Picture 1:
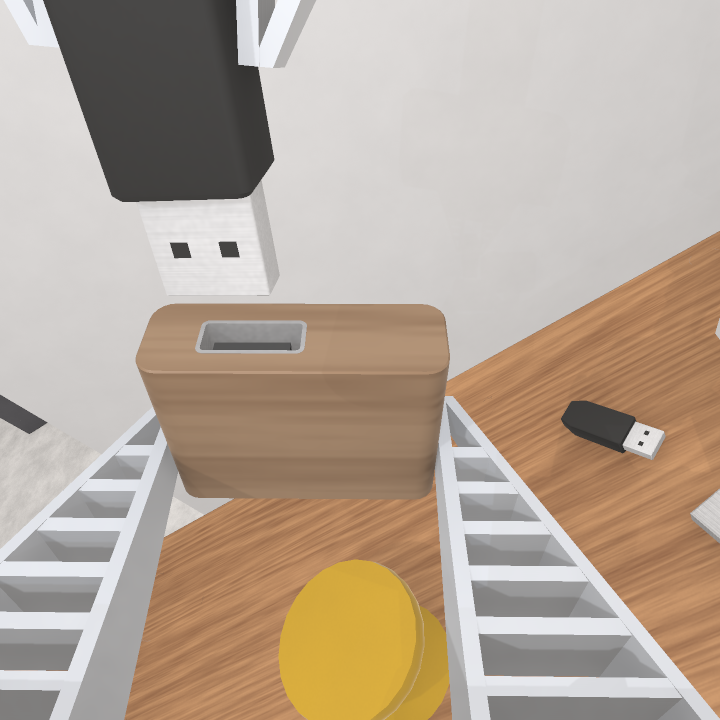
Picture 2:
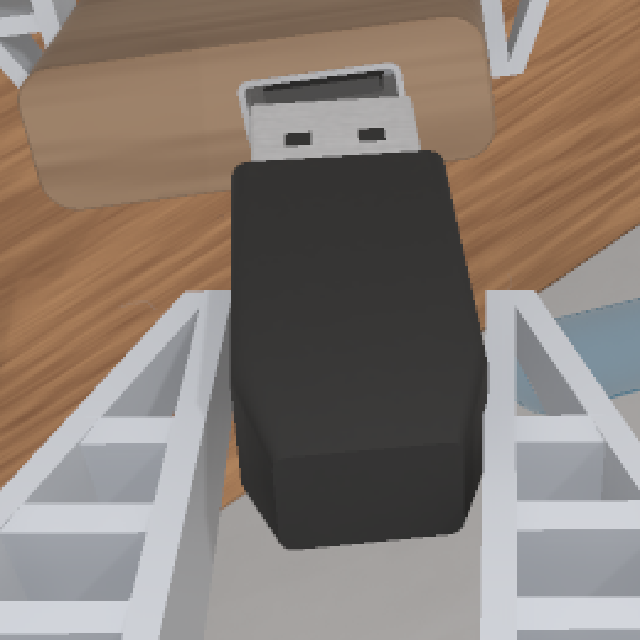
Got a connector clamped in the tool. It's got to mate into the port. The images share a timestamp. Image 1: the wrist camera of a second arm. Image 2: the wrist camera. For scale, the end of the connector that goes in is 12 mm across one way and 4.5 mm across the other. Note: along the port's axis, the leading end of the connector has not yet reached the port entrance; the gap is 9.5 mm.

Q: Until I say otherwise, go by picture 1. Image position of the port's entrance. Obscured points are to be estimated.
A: (252, 336)
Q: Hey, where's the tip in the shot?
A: (224, 286)
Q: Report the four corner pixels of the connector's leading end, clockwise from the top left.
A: (181, 276), (280, 276), (270, 297), (165, 297)
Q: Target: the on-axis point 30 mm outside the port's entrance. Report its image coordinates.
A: (206, 94)
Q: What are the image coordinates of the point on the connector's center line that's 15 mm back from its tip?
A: (189, 152)
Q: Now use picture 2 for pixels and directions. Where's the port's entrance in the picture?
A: (324, 105)
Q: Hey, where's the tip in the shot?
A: (332, 125)
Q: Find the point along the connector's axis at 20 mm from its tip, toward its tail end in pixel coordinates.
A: (348, 277)
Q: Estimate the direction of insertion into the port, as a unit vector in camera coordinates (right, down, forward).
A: [-0.07, -0.42, 0.90]
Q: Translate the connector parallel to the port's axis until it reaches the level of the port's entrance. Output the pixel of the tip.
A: (339, 81)
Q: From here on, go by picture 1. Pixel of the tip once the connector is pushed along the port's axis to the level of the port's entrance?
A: (237, 347)
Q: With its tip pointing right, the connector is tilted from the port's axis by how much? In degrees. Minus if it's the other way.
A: 2
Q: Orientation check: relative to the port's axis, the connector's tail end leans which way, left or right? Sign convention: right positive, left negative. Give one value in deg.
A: -2
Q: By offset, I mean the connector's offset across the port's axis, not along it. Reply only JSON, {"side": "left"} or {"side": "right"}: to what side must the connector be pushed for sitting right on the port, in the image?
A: {"side": "right"}
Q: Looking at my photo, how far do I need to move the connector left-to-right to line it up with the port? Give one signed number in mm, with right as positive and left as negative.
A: +2.0 mm
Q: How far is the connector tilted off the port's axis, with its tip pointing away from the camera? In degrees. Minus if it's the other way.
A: -9
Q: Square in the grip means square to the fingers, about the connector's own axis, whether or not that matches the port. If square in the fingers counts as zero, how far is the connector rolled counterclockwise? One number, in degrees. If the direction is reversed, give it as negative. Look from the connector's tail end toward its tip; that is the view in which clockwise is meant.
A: -1
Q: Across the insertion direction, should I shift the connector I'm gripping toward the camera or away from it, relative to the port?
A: I should shift it away from the camera.
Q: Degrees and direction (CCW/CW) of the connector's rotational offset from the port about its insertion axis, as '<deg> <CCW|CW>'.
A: 7 CW
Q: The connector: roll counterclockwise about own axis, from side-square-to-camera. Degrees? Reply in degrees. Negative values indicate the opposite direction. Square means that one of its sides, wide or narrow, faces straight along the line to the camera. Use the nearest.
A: -25
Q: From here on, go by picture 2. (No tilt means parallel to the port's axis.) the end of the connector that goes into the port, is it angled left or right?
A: left
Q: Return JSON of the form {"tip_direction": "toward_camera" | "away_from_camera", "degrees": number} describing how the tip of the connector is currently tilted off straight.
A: {"tip_direction": "toward_camera", "degrees": 7}
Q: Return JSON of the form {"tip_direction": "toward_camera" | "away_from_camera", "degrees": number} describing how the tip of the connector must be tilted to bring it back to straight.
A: {"tip_direction": "away_from_camera", "degrees": 7}
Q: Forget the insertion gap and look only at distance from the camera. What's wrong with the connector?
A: Too close to the camera.
